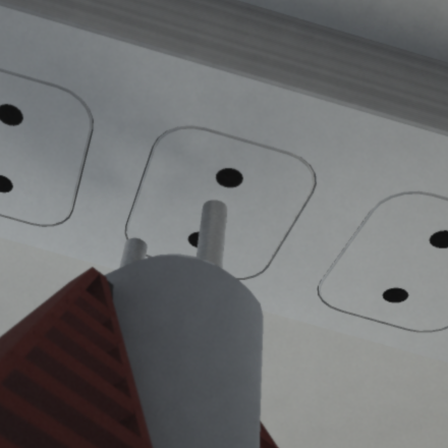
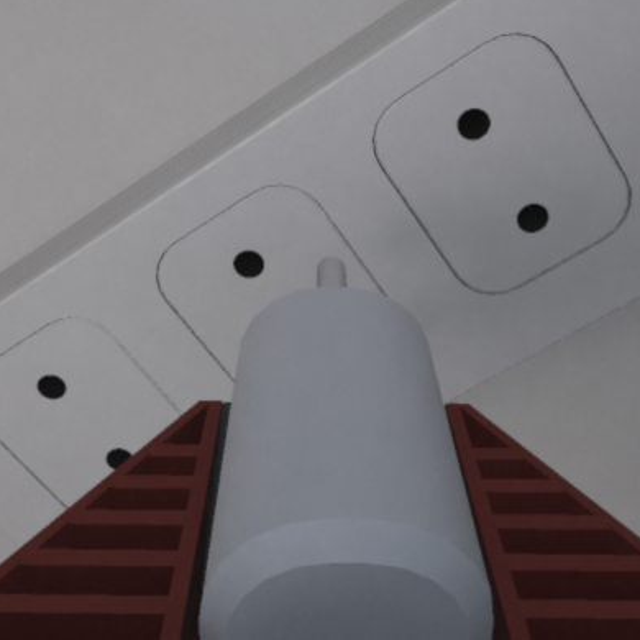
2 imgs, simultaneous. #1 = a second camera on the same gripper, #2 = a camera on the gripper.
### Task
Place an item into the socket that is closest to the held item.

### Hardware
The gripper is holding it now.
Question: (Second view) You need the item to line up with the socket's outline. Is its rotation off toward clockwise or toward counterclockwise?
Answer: It's off toward clockwise.
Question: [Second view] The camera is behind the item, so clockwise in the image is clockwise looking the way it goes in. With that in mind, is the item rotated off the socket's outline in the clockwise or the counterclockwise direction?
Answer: It's rotated off in the clockwise direction.
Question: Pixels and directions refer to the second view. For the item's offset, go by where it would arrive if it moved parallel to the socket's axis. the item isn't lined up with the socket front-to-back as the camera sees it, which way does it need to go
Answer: back, away from the camera
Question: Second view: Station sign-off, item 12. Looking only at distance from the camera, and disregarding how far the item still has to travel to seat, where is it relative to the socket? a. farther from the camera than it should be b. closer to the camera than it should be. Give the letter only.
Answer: b
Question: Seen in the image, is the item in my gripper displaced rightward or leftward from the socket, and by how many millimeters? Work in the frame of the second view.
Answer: Rightward, 7.8 mm
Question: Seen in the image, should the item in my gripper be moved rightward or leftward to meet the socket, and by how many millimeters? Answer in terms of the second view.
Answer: Leftward, 7.8 mm
